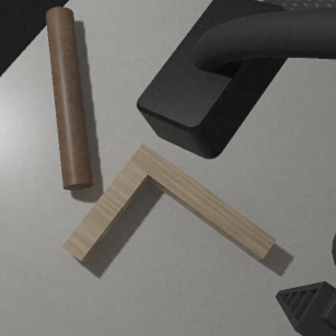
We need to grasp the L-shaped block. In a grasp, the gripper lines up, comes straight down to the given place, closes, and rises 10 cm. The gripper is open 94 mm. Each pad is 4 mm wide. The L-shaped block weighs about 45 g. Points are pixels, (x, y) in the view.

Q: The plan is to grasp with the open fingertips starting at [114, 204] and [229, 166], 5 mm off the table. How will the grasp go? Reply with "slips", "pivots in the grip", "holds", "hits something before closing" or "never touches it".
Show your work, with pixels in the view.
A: Way in: a finger hits the L-shaped block at [108, 206].
Answer: hits something before closing
